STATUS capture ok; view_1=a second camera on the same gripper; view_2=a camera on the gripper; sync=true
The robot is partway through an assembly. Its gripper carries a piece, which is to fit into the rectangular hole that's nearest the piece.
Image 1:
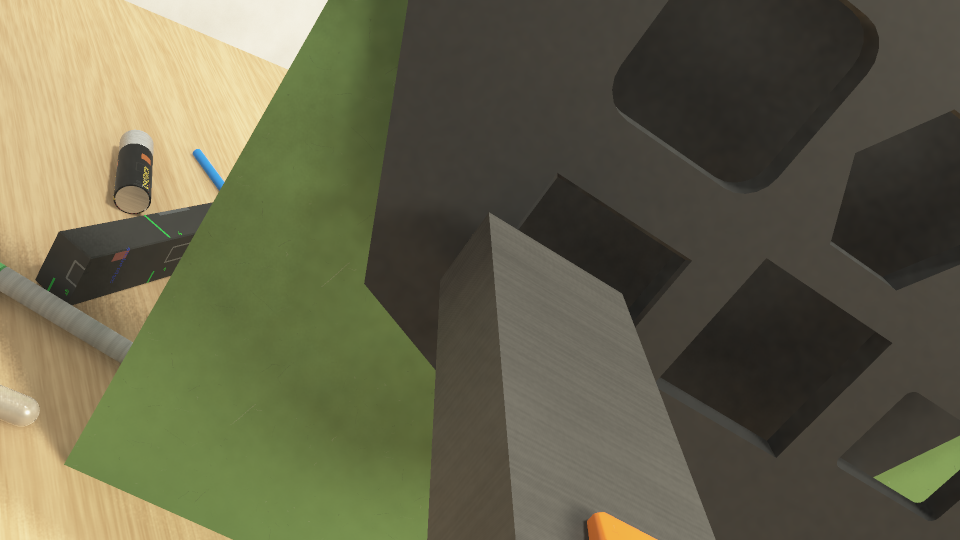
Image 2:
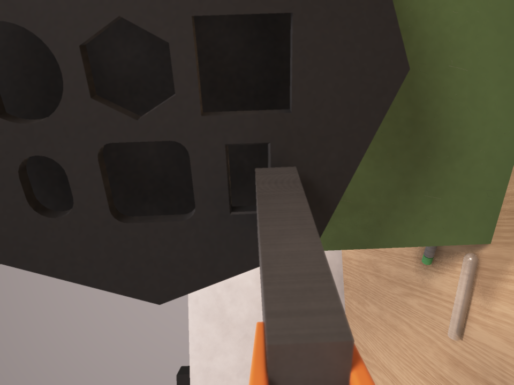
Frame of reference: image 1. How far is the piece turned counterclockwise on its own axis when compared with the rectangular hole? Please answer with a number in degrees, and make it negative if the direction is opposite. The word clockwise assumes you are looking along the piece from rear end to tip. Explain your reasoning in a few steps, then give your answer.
Across its tip, its midline runs from [464, 246] to [596, 325]
Matched to the rectangular hole, that would run from [464, 246] to [596, 325]
So it's rolled about 0°
=> 0
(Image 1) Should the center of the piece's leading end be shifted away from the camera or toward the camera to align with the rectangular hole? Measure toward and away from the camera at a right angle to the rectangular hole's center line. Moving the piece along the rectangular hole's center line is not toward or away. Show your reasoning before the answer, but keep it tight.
Image 1: tip at [531, 287], rectangular hole at [597, 254]
Image 2: tip at [275, 201], rectangular hole at [249, 180]
Let g be the gap along the axis, d the offset away from image 1's camera, and s the offset to the right in image 1
s ≈ -17.2 mm
In image 1 it looks 2.2 mm out along the axis: 0.45 g + 0.89 d + 0.09 s = 2.2
In image 2 it looks 11.6 mm out along the axis: 0.4 g - 0.7 d - 0.59 s = 11.6
Solving: g = 5.8 mm, d = 1.3 mm
=> toward
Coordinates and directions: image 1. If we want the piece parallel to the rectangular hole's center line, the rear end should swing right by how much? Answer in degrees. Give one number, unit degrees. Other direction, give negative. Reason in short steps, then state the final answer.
Tip at [531, 287]
50 mm back along its center line: [552, 410]
If it were straight, that would be at [552, 410]
The difference has a component of 0.5 px right
At about 5.39 px/mm, that's 0.5 / 5.39 = 0.1 mm
Its rear end leans asin(0.1 / 50) = 0° that way
=> 0
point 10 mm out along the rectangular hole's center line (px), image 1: [603, 272]
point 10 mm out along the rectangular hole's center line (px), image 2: [249, 188]
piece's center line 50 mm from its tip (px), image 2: [285, 256]
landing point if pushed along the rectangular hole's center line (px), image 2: [275, 196]
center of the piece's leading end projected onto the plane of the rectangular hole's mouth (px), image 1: [530, 276]
